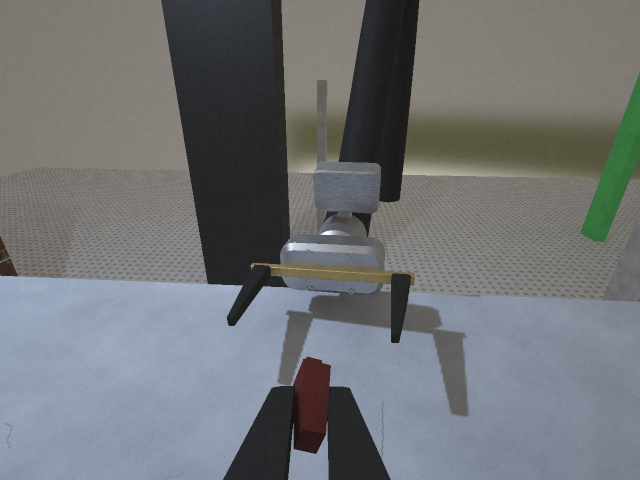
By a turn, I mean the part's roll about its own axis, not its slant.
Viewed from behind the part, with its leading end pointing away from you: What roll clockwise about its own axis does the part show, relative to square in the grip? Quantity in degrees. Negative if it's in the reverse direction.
18
